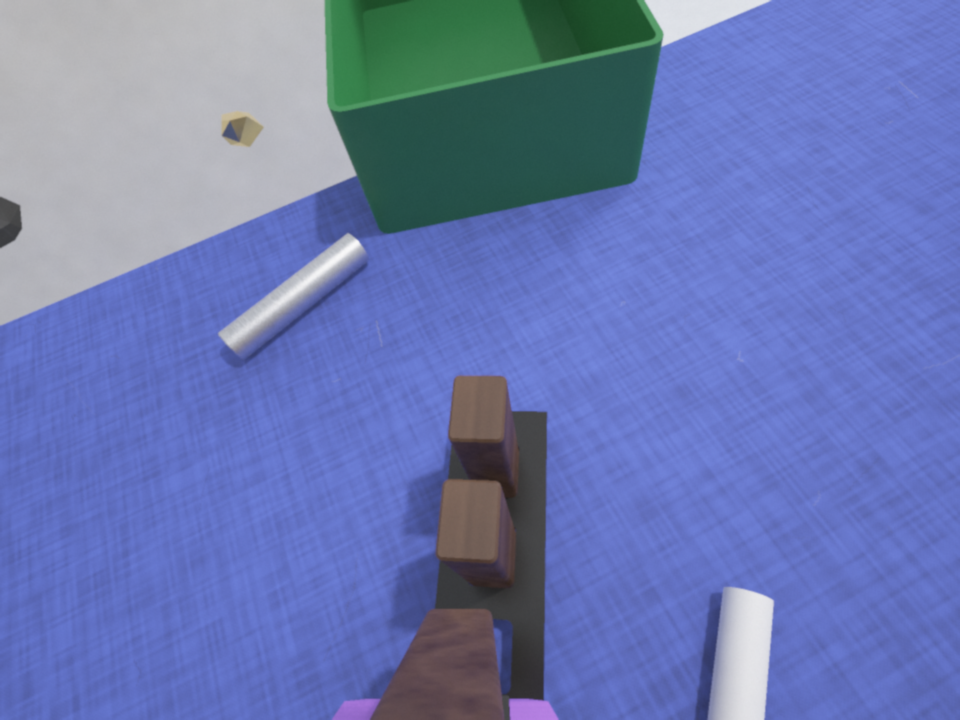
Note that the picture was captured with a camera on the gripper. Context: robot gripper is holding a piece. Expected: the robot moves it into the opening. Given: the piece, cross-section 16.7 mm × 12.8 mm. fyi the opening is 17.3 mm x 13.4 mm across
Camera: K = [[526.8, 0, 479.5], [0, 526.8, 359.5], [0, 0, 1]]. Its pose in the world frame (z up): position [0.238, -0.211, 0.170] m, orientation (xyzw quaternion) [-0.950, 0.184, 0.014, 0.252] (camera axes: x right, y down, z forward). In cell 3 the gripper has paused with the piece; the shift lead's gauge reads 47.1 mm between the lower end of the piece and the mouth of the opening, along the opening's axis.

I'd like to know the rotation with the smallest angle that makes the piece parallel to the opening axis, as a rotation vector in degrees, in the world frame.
[-14, -2, 0]
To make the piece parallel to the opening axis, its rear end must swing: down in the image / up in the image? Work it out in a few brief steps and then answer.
Leading end at (458, 656)
30 mm back along its center line: (449, 714)
If it were straight, that would be at (425, 660)
The difference has a component of 54.0 px down in the image
At about 8.58 px/mm, that's 54.0 / 8.58 = 6.3 mm
Its rear end leans asin(6.3 / 30) = 12° that way, so its leading end points up in the image
So: up
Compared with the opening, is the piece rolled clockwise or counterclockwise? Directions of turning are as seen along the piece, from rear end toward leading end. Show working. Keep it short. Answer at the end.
Across its leading end, its midline runs from (427, 656) to (489, 656)
Matched to the opening, that would run from (428, 654) to (489, 658)
So it's rolled about 3° counterclockwise
So: counterclockwise
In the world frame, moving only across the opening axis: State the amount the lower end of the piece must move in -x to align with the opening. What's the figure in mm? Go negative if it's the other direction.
-0.1
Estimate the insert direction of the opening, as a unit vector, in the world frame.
[0.00, 0.00, -1.00]
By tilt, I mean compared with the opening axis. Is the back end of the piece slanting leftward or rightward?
It slants rightward.
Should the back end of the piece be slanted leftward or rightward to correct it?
It should be slanted leftward.
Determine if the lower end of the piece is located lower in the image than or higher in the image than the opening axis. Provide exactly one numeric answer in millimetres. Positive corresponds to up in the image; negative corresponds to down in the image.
0.3
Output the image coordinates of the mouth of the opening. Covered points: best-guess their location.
(486, 654)
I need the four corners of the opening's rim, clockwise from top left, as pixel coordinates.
(464, 616), (512, 620), (510, 695), (458, 690)
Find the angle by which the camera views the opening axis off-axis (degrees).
6
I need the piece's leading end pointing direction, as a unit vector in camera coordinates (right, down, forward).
[0.00, 0.28, 0.96]
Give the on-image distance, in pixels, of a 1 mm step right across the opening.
3.7
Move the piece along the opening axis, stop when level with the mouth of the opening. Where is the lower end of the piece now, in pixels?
(485, 653)
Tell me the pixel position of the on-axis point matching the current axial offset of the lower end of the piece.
(459, 658)
